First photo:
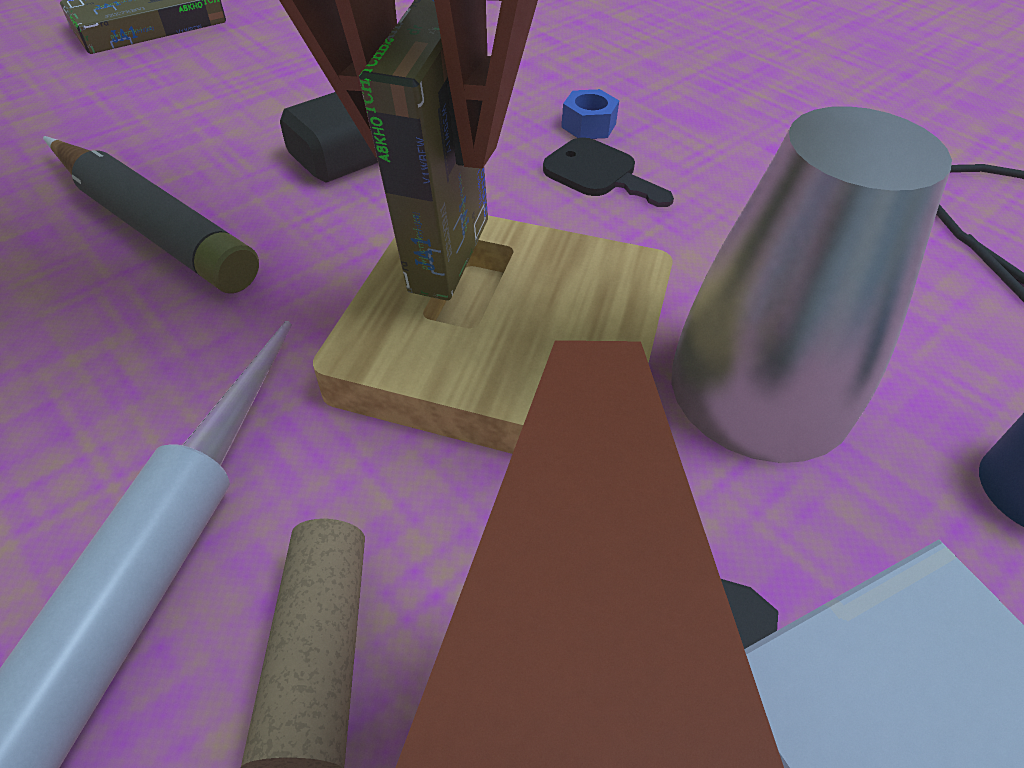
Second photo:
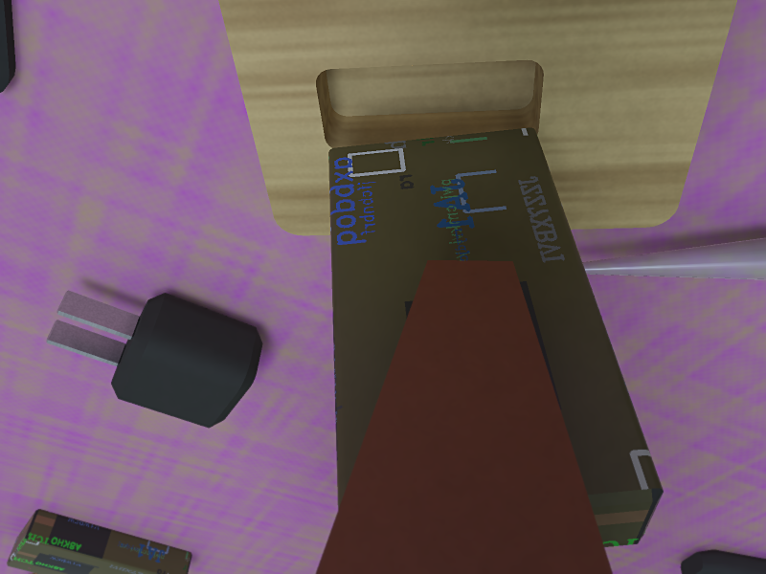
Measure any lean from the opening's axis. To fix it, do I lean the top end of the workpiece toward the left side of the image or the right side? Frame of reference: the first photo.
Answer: Right side
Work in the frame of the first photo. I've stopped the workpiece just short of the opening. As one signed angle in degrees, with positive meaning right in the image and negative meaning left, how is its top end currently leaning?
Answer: -3°
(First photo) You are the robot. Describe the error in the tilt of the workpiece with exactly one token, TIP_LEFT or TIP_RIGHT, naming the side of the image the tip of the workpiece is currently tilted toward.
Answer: TIP_RIGHT
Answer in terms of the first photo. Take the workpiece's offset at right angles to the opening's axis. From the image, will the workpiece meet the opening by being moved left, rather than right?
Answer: No
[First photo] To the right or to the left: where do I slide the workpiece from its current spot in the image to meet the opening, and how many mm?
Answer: To the right, 5.4 mm
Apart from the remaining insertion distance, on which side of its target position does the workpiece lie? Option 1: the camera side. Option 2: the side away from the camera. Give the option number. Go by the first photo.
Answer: 2
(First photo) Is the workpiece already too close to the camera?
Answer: No
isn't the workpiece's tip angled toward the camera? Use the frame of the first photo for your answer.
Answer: no
